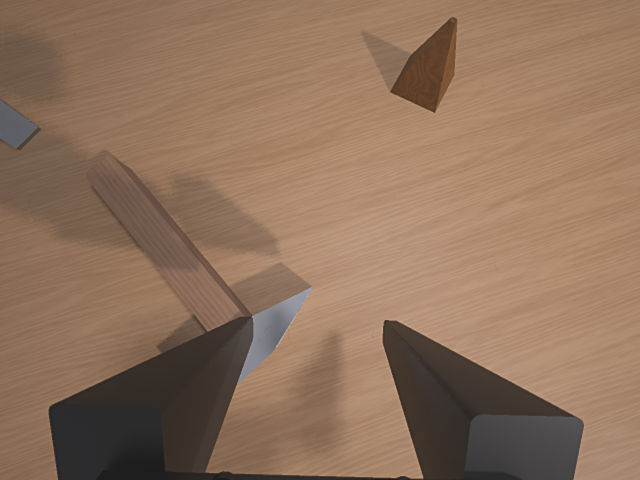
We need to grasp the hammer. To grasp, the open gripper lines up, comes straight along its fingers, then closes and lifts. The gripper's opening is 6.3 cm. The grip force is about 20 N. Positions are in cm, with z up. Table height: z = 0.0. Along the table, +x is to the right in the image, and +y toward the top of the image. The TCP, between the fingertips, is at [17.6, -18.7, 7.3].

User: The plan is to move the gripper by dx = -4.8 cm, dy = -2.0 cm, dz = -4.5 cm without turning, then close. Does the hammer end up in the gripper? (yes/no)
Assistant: no

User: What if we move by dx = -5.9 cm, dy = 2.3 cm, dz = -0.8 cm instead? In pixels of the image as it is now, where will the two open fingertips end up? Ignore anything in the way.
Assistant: [148, 281] and [267, 284]

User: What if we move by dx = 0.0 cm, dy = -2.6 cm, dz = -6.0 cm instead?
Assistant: [272, 357] and [364, 359]

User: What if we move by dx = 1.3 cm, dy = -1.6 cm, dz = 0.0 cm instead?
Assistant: [278, 361] and [411, 365]

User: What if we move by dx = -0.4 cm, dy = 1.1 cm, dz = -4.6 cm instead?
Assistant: [264, 301] and [360, 304]
